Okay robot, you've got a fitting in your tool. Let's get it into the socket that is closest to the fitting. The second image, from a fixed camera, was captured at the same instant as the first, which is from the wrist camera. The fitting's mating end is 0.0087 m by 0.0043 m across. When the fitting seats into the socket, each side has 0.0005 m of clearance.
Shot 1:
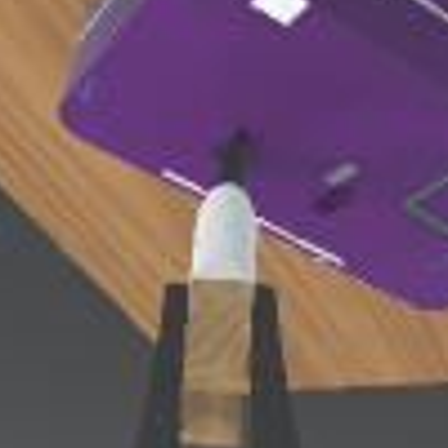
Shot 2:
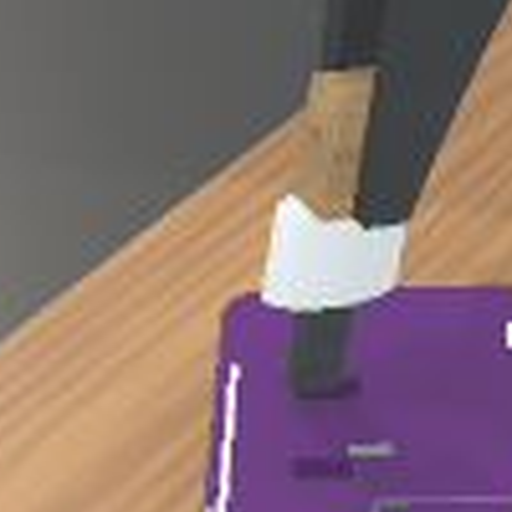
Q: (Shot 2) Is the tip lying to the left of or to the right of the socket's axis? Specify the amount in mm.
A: Left, 2.5 mm

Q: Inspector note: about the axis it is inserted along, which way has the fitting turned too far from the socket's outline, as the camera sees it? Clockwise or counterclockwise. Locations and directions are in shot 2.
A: counterclockwise

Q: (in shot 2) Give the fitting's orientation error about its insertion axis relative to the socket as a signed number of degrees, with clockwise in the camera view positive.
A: -32.8°

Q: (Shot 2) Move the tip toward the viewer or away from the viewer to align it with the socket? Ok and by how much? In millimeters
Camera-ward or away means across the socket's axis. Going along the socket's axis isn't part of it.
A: Away, 0.5 mm

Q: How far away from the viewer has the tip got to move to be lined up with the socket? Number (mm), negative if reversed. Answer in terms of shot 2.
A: 0.5

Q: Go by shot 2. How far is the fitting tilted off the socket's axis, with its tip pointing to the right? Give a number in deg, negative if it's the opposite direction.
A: -11.9

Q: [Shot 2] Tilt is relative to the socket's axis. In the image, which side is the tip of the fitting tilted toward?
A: Left

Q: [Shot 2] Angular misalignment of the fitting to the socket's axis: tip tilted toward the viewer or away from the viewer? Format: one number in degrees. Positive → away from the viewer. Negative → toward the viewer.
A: -0.8
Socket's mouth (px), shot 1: (238, 149)
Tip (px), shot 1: (232, 163)
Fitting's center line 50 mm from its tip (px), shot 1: (212, 403)
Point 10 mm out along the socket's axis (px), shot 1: (229, 197)
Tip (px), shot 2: (311, 383)
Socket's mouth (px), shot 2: (328, 387)
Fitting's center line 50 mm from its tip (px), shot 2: (364, 99)
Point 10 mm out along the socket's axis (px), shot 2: (324, 333)
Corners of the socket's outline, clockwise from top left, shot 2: (296, 378), (360, 376), (359, 396), (295, 397)
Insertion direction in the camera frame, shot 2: [-0.02, 0.83, 0.56]
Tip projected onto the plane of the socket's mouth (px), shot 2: (311, 390)
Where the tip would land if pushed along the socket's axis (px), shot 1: (233, 157)
